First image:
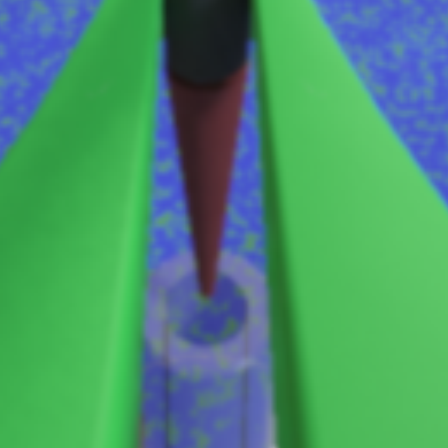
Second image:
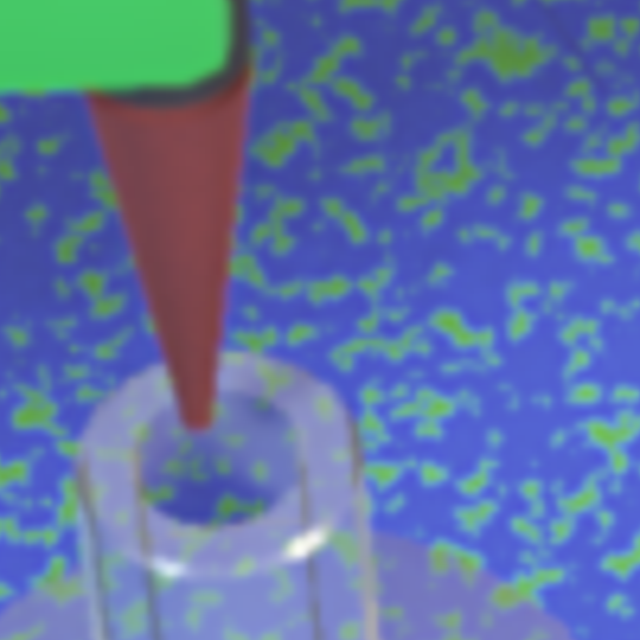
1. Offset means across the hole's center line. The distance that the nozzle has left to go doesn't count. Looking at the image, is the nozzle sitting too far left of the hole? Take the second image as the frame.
Yes
